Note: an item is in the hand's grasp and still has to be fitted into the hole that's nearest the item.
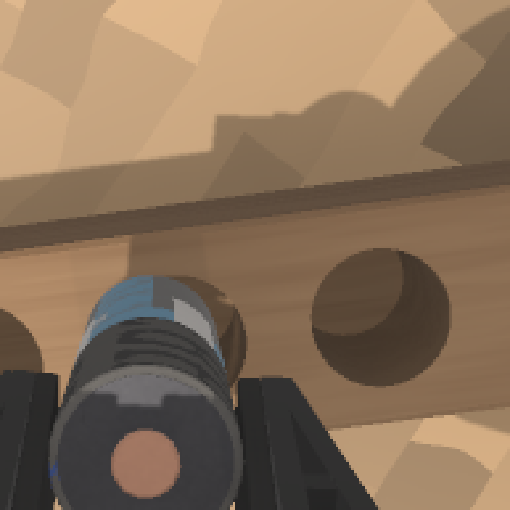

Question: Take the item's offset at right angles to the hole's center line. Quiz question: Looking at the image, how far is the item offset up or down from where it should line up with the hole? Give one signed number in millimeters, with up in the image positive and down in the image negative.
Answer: +1 mm
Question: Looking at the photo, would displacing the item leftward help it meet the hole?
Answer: No
